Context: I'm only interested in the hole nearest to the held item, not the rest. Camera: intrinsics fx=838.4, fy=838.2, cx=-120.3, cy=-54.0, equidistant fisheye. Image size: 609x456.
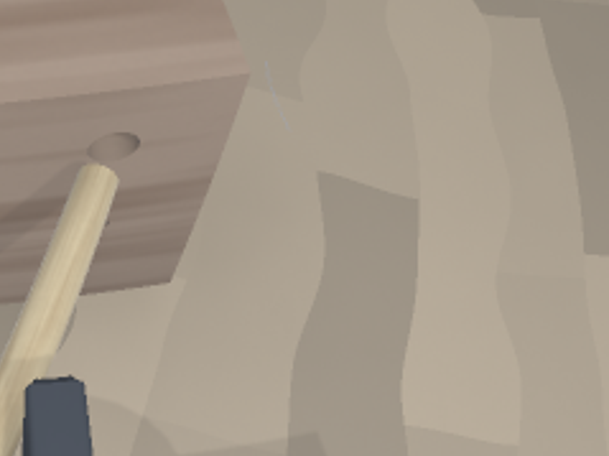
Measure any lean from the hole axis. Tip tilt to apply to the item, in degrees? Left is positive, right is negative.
+23°

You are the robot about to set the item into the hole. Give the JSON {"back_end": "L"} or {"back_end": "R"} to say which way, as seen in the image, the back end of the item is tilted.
{"back_end": "L"}

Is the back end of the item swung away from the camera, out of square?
No

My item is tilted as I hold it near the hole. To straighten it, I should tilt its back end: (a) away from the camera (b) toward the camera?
a

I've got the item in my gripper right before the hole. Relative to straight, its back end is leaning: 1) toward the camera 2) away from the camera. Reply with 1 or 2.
1

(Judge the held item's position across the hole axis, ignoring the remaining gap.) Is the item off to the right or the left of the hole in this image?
The left

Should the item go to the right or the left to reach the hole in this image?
The right
